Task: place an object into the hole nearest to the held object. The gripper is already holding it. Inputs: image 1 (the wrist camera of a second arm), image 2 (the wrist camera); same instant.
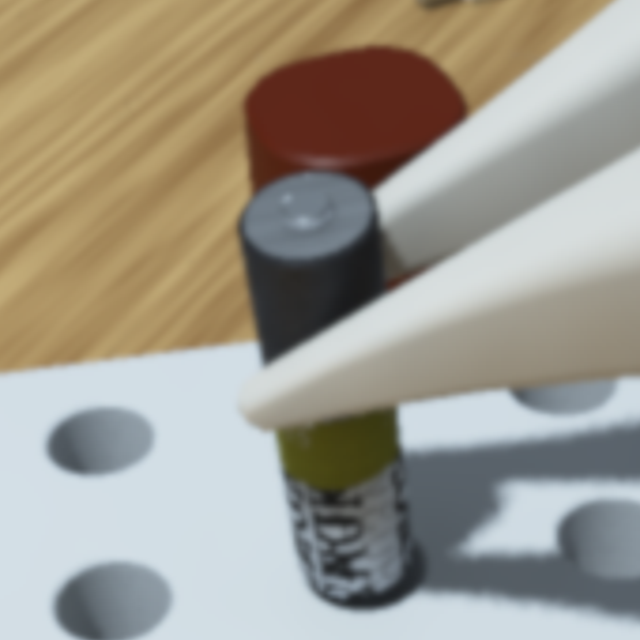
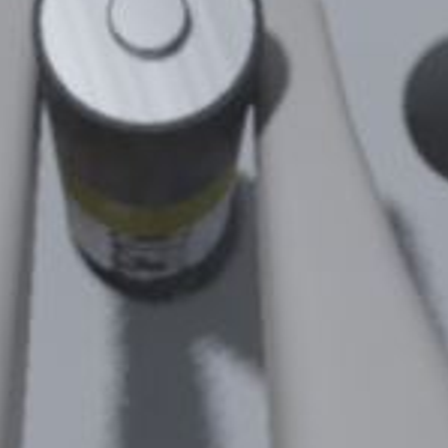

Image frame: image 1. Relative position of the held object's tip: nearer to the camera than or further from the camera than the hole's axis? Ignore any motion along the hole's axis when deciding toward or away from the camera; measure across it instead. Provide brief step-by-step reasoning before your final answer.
Tip at (354, 554), hole at (365, 566)
Gap along the axis ≈ 3.0 mm
Pushed straight in, it lands at (355, 572)
Its miss has a component of 4.8 px nearer to the camera
Scale that way ≈ 5.49 px/mm
Offset = 4.8 / 5.49 = 0.9 mm
=> Nearer

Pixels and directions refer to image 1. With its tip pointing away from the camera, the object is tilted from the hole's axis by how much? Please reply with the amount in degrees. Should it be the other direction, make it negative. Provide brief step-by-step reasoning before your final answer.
Tip at (354, 554)
50 mm back along its center line: (307, 214)
If it were straight, that would be at (340, 183)
The difference has a component of 26.4 px nearer to the camera
At about 5.58 px/mm, that's 26.4 / 5.58 = 4.7 mm
Its rear end leans asin(4.7 / 50) = 5° that way, so its tip points further from the camera
=> 5

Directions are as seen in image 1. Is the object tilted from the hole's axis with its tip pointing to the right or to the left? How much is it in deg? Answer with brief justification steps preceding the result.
Tip at (354, 554)
50 mm back along its center line: (307, 214)
If it were straight, that would be at (340, 183)
The difference has a component of 33.8 px to the left
At about 9.99 px/mm, that's 33.8 / 9.99 = 3.4 mm
Its rear end leans asin(3.4 / 50) = 4° that way, so its tip points to the right
=> 4° right
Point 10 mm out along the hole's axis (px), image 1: (363, 505)
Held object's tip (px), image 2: (147, 196)
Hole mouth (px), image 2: (156, 215)
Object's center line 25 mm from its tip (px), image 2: (147, 123)
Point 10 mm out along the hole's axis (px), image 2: (169, 196)
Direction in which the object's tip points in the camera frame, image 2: [0.01, 0.41, 0.91]
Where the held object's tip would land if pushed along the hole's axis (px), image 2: (143, 202)

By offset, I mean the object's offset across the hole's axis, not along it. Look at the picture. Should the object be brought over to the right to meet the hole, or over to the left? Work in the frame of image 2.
right

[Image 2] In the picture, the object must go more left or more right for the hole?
More right
